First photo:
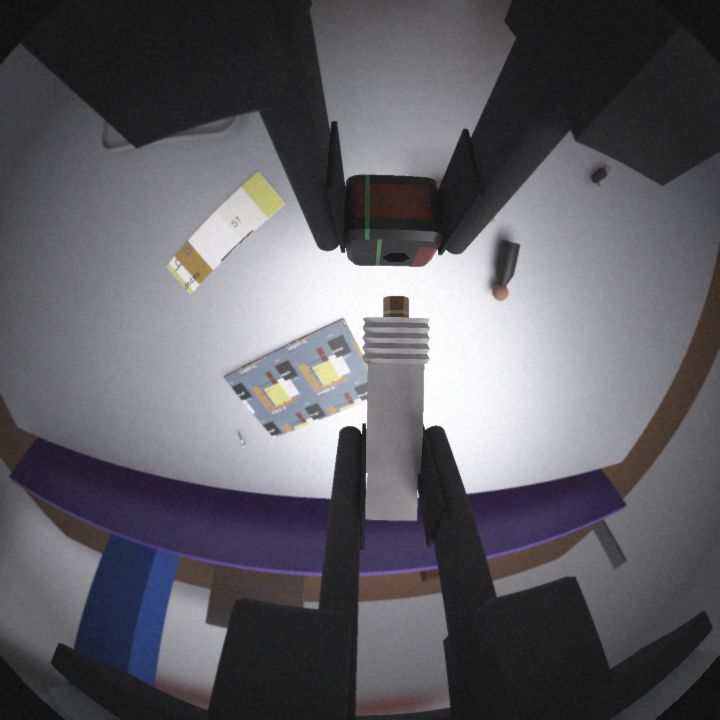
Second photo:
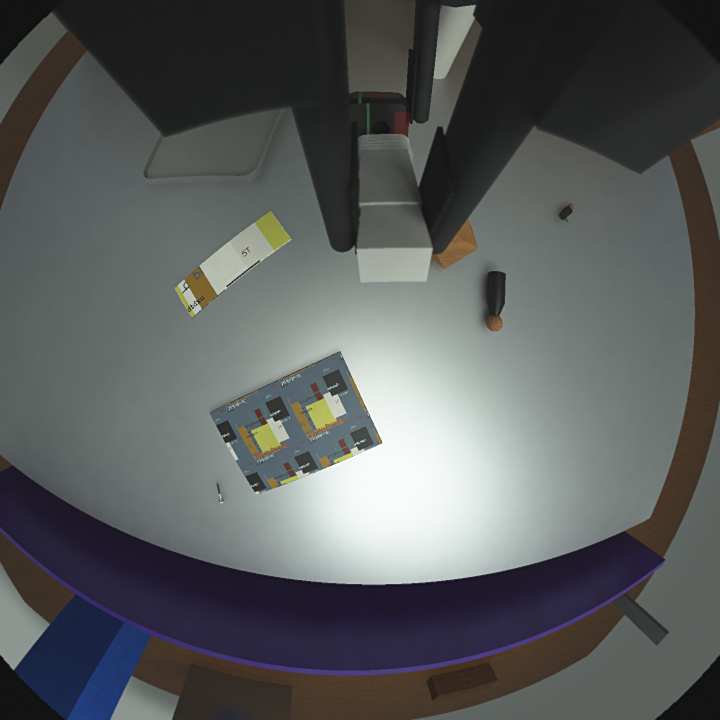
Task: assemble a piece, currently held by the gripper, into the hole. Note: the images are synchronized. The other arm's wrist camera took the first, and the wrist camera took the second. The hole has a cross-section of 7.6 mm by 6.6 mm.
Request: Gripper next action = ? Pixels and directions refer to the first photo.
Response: Tilt the piece's back end 5° toward the viewer, pivoting on its tip. Twist it 3° clockwise, as seen from its back end. Move the piece 0.0018 m toward the viewer. Then guide it straight in.
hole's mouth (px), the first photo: (396,257)
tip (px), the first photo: (396,297)
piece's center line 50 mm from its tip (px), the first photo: (392,473)
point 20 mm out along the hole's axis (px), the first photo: (397,329)
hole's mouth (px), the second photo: (381,128)
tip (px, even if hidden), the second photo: (382,141)
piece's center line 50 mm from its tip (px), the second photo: (391,226)
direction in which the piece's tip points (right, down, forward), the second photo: [0.01, -0.93, 0.37]
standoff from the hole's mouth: 0.0109 m
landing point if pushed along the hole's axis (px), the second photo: (380,132)
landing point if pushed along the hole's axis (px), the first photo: (395,260)
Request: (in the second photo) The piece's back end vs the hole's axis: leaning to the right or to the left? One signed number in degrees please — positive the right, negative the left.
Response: -1
